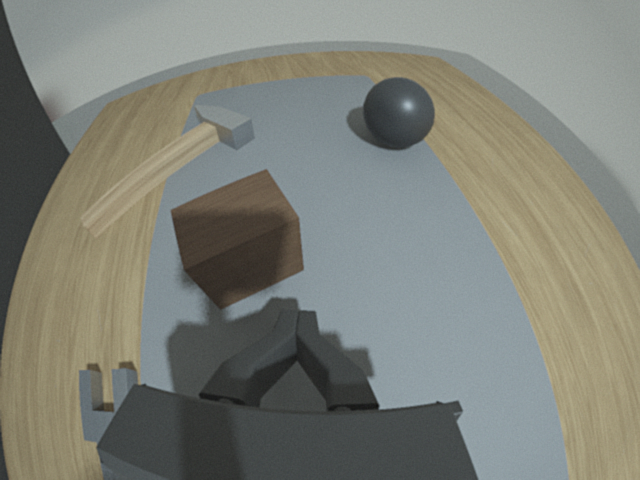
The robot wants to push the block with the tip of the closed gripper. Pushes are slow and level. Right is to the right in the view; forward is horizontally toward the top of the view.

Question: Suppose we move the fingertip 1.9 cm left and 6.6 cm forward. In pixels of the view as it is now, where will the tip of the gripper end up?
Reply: (272, 220)

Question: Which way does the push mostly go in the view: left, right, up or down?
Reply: up

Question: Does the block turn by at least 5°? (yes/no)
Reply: yes

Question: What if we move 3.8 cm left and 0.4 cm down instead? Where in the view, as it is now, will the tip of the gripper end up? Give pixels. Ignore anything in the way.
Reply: (229, 324)

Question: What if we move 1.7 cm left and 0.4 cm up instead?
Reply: (263, 322)

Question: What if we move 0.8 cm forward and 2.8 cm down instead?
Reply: (302, 325)
